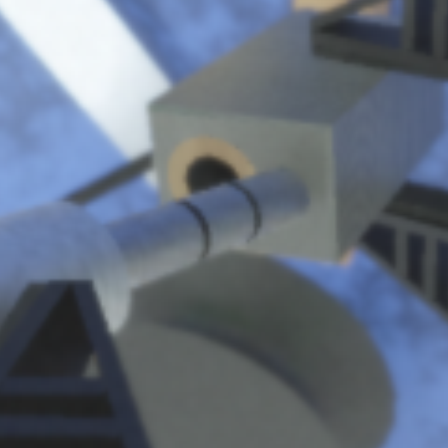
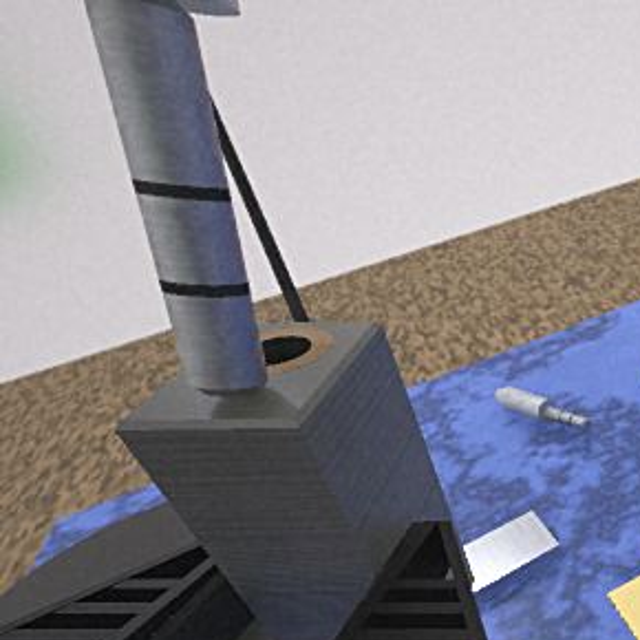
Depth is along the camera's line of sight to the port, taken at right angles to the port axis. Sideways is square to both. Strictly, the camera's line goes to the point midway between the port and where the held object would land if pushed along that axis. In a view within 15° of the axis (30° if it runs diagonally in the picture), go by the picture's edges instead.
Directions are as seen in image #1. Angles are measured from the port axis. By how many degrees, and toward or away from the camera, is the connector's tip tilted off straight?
6 degrees, toward the camera.
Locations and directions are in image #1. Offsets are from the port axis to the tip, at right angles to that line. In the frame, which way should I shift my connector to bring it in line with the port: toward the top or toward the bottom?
top
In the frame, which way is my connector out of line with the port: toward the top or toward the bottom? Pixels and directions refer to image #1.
bottom
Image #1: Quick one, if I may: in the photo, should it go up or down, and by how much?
Up, 6.2 mm
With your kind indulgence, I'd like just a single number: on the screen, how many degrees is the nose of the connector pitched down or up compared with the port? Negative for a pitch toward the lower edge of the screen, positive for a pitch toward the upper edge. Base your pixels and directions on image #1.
-15°
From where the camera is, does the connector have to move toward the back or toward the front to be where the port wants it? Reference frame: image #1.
back
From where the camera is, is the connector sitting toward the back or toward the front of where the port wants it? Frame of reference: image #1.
front
